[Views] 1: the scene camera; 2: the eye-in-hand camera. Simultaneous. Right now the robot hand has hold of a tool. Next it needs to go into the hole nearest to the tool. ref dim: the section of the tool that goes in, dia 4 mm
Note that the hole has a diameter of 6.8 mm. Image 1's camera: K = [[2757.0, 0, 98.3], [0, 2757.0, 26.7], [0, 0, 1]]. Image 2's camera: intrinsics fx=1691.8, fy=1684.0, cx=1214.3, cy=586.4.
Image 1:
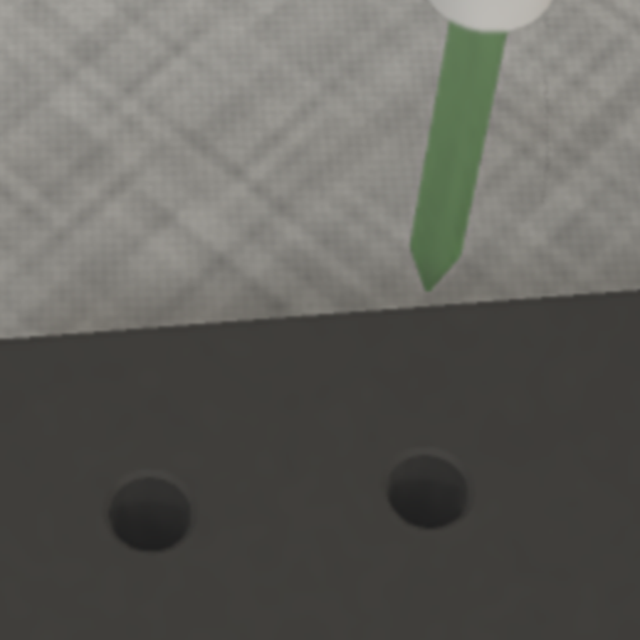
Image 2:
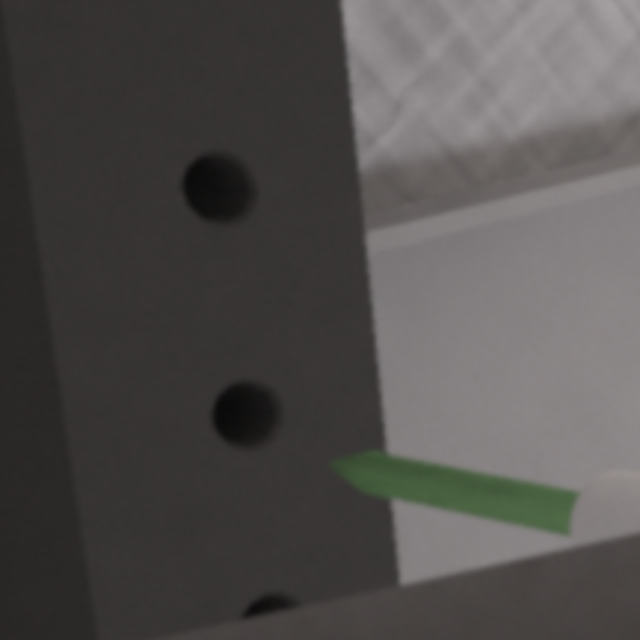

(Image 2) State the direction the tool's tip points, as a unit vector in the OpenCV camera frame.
[-0.86, -0.16, 0.48]
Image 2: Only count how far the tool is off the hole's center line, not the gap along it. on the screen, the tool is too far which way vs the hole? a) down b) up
a
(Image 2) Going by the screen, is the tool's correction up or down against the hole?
The correction is up on the screen.
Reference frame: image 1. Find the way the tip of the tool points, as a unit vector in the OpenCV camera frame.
[-0.01, 0.61, 0.80]
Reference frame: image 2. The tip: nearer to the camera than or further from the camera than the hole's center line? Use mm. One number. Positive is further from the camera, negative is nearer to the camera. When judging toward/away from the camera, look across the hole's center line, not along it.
-5
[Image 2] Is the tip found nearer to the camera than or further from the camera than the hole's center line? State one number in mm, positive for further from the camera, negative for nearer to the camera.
-5
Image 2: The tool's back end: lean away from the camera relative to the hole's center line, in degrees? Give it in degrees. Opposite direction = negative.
0
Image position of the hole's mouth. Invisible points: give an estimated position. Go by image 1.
(428, 488)
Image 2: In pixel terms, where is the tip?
(332, 464)
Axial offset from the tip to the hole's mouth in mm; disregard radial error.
22 mm
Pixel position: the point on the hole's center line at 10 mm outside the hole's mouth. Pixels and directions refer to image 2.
(305, 426)
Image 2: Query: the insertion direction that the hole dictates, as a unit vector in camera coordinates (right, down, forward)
[-0.86, -0.16, 0.48]
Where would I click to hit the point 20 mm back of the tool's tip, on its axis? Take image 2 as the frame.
(470, 492)
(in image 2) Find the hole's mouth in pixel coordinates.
(247, 415)
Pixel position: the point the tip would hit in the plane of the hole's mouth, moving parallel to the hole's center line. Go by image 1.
(400, 431)
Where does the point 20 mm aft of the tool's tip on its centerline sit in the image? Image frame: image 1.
(456, 139)
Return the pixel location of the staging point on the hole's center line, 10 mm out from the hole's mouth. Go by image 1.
(440, 428)
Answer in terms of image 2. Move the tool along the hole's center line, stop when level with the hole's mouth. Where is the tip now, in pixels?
(195, 436)
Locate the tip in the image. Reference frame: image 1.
(427, 288)
